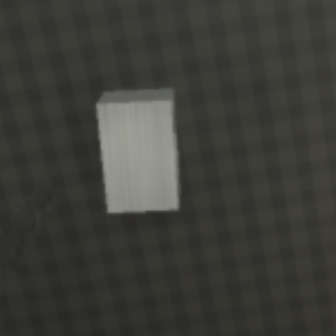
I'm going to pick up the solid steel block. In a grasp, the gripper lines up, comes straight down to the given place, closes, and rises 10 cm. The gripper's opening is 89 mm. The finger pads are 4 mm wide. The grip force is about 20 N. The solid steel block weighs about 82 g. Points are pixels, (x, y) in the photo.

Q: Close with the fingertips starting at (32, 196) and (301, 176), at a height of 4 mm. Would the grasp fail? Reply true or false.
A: false
